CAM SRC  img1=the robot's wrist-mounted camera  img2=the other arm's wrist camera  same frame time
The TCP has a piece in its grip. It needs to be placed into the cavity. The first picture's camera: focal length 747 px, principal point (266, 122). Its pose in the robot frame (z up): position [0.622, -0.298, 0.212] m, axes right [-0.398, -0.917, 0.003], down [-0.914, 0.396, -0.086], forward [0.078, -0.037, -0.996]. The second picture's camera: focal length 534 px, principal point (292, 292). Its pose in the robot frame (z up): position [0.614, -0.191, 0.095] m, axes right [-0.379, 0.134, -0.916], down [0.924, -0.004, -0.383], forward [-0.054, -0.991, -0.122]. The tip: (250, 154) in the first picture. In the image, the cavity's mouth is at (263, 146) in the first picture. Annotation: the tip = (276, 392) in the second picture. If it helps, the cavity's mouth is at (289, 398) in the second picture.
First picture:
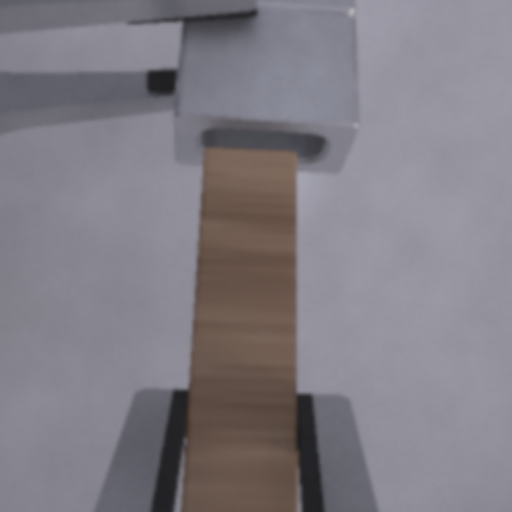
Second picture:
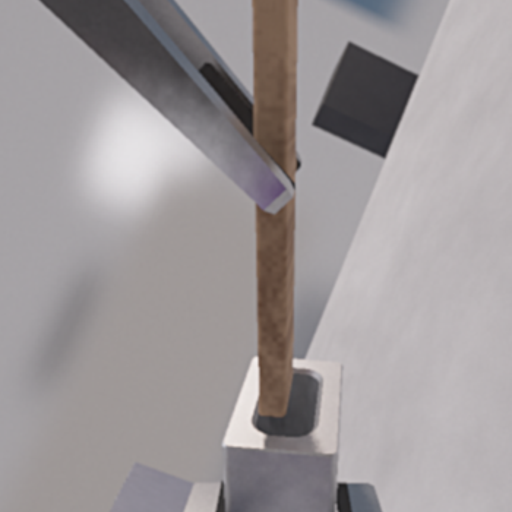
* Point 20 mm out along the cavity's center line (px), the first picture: (259, 250)
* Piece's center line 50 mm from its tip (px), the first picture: (240, 456)
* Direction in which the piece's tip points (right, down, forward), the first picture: [0.02, -0.88, 0.47]
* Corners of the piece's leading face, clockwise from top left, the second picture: (271, 371), (291, 373), (283, 417), (260, 415)
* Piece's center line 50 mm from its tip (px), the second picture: (276, 134)
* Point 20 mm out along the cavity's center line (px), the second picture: (290, 310)
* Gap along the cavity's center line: 3 mm
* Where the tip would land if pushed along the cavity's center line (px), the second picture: (277, 404)
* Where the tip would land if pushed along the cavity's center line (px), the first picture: (251, 140)
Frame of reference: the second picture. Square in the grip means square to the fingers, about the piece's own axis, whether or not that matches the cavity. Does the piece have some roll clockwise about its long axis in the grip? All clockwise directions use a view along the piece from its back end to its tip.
Yes
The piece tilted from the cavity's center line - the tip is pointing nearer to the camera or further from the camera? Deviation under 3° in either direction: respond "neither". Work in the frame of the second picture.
neither
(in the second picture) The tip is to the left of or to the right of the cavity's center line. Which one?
Left
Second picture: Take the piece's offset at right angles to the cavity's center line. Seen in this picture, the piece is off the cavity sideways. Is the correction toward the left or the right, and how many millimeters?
Toward the right, 3 mm
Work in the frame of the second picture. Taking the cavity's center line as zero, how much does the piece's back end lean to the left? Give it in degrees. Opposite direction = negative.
0
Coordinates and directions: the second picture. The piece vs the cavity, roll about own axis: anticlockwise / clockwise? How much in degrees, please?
Anticlockwise, 1°
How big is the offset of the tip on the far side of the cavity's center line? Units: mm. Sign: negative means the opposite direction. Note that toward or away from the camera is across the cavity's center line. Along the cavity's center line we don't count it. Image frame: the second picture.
-2
